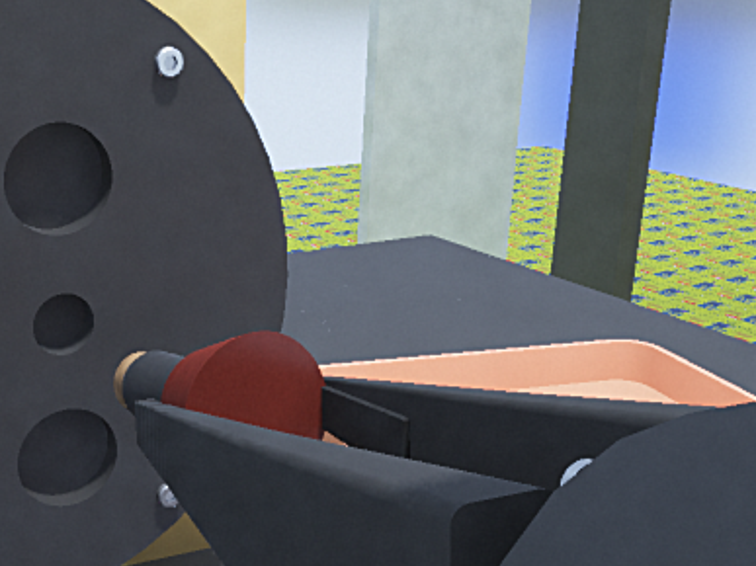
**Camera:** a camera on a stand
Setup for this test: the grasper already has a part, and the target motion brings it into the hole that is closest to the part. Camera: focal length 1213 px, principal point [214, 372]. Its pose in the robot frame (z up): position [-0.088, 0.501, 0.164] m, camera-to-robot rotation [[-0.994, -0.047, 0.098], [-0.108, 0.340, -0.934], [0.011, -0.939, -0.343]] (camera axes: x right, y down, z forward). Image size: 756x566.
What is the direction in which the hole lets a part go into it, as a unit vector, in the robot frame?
[0.53, -0.85, 0.00]

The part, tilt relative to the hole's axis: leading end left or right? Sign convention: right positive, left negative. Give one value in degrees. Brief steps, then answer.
Leading end at [139, 381]
30 mm back along its center line: [218, 405]
If it were straight, that would be at [200, 433]
The difference has a component of 19.6 px right
At about 4.97 px/mm, that's 19.6 / 4.97 = 3.9 mm
Its tail end leans asin(3.9 / 30) = 7° that way, so its leading end points left
Answer: -7

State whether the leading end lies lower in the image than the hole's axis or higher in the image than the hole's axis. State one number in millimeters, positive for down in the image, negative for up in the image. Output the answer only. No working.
5.0

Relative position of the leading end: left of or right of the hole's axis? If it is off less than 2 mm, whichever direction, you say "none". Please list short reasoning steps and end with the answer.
Leading end at [139, 381], hole at [63, 324]
Gap along the axis ≈ 28.0 mm
Pushed straight in, it lands at [92, 341]
Its miss has a component of 27.9 px right
Scale that way ≈ 4.28 px/mm
Offset = 27.9 / 4.28 = 6.5 mm
Answer: right

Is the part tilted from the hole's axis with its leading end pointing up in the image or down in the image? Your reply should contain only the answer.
down

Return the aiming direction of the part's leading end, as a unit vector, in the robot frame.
[0.62, -0.77, -0.16]
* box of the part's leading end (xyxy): [113, 352, 164, 410]
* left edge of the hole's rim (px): [32, 328]
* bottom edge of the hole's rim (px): [65, 354]
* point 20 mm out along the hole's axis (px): [95, 351]
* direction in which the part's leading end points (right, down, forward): [-0.54, -0.14, 0.83]
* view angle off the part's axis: 31°
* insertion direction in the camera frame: [-0.43, -0.31, 0.85]
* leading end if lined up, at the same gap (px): [108, 363]
